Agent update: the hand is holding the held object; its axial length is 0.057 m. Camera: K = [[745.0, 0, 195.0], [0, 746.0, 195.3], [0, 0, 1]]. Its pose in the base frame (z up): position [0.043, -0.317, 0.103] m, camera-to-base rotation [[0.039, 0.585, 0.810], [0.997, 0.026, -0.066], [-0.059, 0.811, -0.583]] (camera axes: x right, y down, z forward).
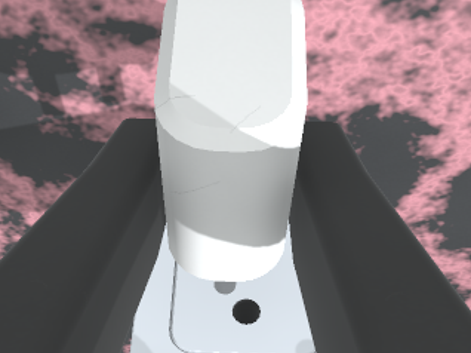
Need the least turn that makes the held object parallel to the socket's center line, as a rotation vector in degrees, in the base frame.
[0, -2, 1]
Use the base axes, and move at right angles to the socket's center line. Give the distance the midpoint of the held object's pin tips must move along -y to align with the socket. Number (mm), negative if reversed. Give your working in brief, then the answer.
Move right ≈ 4.3 mm, along [0.00, 1.00, -0.02]
Move to the far side ≈ -2.3 mm, along [0.00, -0.02, -1.00]
y: 4.3 × 1.0 + -2.3 × -0.02 = 4.3 mm
Answer: -4.3
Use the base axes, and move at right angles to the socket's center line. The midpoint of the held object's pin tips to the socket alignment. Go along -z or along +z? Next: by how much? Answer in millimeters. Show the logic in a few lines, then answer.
Move right ≈ 4.3 mm, along [0.00, 1.00, -0.02]
Move to the far side ≈ -2.3 mm, along [0.00, -0.02, -1.00]
z: 4.3 × -0.02 + -2.3 × -1.0 = 2.2 mm
Answer: +z, 2.2 mm
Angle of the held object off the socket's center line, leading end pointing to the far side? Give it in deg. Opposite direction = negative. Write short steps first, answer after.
If it were straight, the held object would be seen about 32° from end-on
It's seen about 30° from end-on
Its tail end leans 32 - 30 = 2° to the near side, so its leading end points to the far side
Answer: 2
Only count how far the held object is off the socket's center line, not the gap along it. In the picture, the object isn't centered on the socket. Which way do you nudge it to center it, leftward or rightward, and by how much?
Rightward, 4.3 mm
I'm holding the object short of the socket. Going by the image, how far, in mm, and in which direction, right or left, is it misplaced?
4.3 mm, left
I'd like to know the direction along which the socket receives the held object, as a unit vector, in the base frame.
[1.00, 0.00, 0.00]
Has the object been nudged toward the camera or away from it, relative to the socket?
Away from it
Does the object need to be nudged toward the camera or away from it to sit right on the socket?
Toward it
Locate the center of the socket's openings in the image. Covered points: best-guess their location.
[247, 270]
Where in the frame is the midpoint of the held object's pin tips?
[226, 243]
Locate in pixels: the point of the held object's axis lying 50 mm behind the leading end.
[231, 76]
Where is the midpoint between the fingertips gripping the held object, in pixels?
[229, 166]
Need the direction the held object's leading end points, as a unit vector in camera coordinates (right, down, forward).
[0.02, 0.55, 0.84]
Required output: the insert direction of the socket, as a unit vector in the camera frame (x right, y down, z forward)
[0.04, 0.59, 0.81]
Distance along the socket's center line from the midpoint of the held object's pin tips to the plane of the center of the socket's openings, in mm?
6.9 mm
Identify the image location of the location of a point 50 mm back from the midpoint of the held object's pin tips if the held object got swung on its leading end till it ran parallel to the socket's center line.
[224, 65]
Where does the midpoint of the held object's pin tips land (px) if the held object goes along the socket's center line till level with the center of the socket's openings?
[226, 261]
